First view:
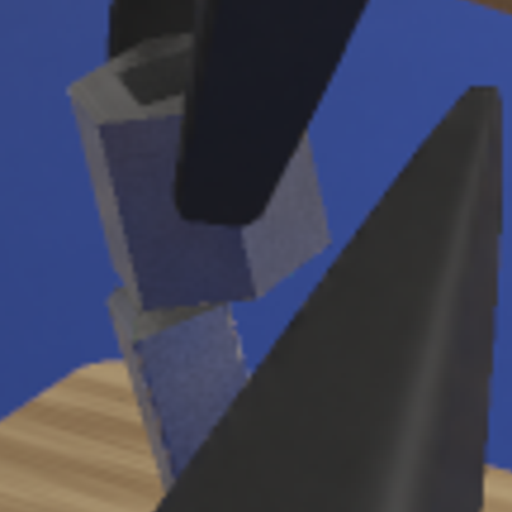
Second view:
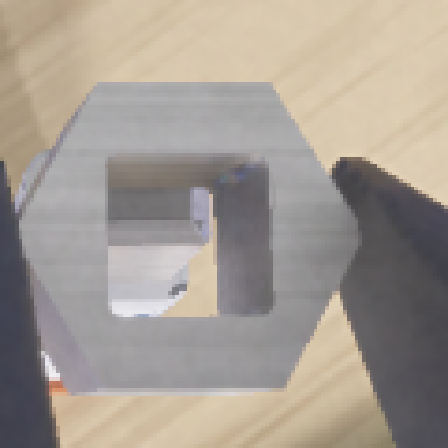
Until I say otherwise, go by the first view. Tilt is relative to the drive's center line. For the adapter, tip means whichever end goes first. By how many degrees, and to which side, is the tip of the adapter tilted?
2° to the left
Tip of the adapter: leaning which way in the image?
Left
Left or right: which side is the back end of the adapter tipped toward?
Right
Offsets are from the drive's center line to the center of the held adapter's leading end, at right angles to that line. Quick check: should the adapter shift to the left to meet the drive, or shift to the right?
It should shift to the left.
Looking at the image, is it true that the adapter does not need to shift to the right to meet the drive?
Yes
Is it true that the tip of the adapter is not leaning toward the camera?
No
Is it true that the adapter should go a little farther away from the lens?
No
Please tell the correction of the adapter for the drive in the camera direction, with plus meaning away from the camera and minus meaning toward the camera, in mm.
-0.9 mm
